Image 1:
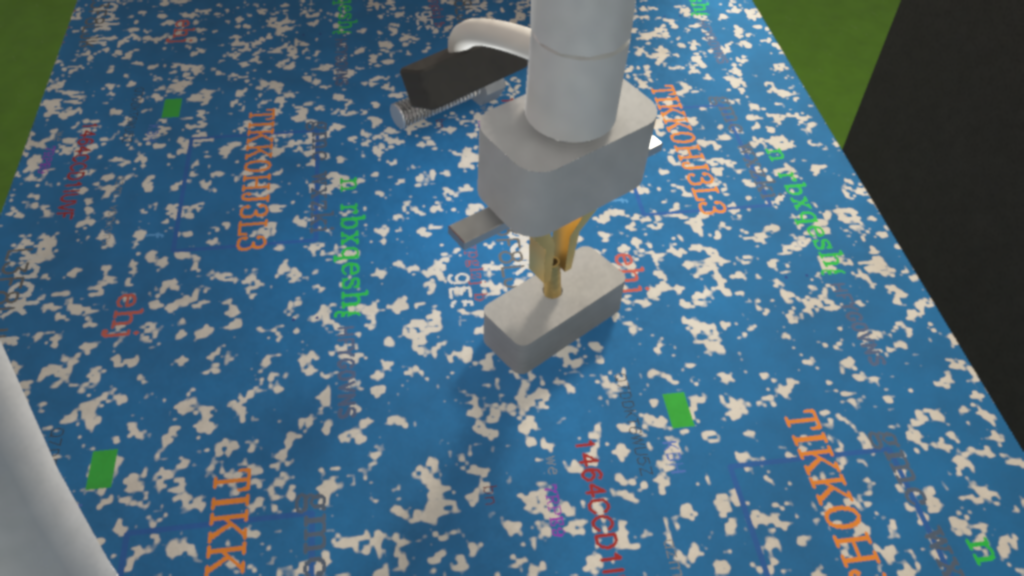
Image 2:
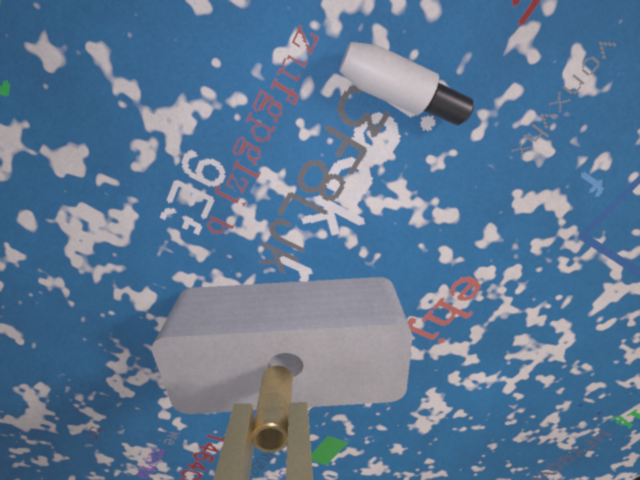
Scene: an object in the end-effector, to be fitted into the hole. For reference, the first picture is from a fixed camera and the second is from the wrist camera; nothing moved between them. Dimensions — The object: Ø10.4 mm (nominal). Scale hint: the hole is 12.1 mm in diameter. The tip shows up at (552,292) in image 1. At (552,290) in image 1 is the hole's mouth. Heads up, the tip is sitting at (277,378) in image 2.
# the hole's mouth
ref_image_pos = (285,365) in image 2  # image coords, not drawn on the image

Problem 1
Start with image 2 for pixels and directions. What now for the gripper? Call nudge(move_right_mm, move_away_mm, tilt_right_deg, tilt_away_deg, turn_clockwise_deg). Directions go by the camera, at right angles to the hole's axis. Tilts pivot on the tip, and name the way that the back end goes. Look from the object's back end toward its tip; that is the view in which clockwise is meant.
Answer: nudge(2.4, -3.4, 1, 9, 0)
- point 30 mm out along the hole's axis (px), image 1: (556,255)
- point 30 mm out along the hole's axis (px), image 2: (279,455)
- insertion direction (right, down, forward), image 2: [-0.03, -0.46, 0.89]
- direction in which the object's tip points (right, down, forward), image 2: [-0.03, -0.32, 0.95]
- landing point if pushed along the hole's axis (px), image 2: (278,372)
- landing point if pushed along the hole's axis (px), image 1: (552,295)
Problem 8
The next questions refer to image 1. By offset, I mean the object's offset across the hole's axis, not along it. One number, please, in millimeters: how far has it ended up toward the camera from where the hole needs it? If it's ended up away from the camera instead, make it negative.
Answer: +4.2 mm
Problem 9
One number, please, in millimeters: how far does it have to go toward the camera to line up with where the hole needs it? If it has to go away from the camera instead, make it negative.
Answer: -4.2 mm
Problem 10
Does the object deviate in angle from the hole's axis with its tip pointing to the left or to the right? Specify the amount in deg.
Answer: right, 6.1 degrees
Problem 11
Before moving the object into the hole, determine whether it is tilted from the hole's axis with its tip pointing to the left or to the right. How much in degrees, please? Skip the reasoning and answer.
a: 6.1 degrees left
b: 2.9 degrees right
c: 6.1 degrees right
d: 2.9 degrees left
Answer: c
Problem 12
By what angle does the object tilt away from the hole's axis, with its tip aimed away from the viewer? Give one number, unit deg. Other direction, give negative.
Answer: -6.4
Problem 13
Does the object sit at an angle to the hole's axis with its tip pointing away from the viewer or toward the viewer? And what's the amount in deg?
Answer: toward, 6.4 degrees
